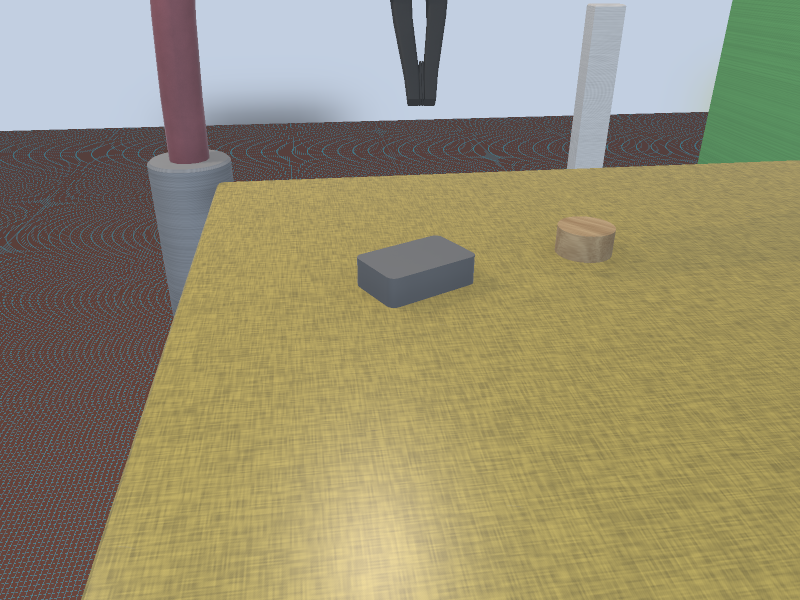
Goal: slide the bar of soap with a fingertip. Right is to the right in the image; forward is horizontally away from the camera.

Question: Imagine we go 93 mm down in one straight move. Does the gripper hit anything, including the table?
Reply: No
